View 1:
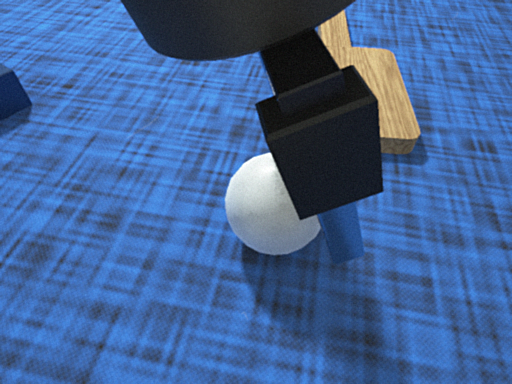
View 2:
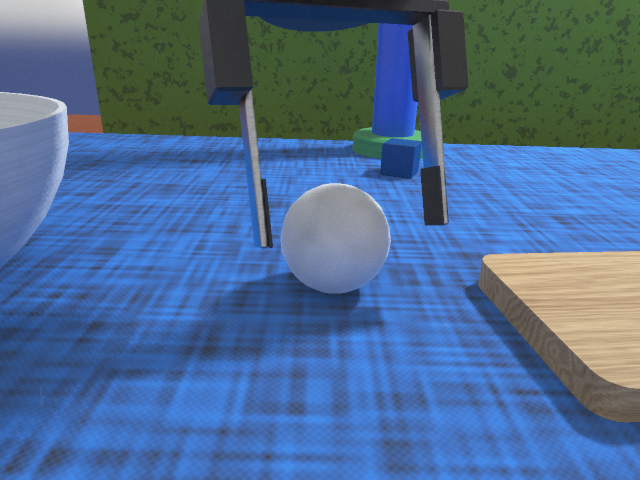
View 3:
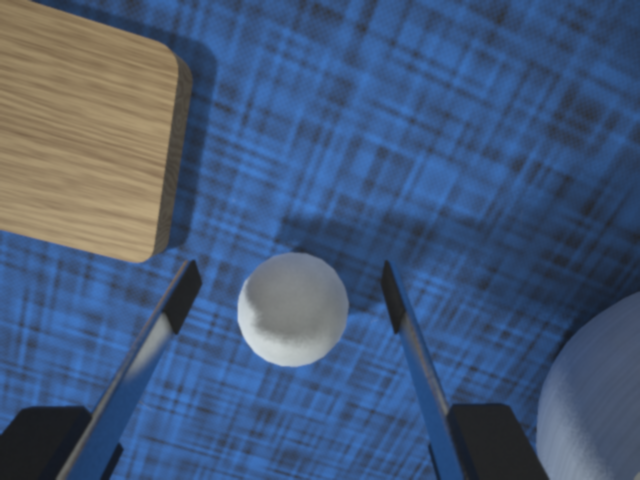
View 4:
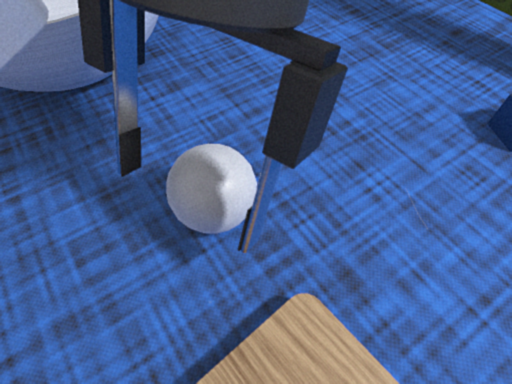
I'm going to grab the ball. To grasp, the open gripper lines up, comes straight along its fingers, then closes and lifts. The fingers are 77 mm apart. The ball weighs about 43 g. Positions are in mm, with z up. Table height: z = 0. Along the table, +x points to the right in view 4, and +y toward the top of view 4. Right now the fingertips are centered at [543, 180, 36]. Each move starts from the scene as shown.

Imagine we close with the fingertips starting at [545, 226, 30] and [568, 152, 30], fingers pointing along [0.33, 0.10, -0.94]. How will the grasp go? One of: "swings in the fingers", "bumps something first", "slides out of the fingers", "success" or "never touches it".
success

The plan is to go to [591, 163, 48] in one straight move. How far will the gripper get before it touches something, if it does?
About 20 mm

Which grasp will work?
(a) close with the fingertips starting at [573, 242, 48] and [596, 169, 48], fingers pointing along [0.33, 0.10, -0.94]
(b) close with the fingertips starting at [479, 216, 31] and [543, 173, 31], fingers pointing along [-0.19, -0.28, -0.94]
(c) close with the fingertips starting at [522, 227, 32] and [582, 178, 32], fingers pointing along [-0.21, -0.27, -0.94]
(c)

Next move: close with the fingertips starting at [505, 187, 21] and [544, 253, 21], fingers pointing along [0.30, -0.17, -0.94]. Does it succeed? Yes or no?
No

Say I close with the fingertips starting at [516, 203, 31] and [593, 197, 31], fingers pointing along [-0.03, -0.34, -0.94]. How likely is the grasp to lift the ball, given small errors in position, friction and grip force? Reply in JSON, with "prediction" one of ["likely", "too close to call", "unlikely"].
{"prediction": "likely"}

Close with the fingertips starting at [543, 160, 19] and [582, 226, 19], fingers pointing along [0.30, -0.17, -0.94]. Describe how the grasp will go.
It's held firmly, and lifts cleanly.

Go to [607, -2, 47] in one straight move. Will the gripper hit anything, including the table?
No

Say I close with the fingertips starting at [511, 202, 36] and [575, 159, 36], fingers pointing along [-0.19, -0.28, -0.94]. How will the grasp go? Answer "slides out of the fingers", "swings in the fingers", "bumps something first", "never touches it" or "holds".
slides out of the fingers

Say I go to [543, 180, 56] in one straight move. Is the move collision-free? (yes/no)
yes

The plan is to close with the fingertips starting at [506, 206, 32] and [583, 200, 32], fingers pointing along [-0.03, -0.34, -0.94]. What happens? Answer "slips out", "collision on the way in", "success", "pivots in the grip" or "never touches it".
success
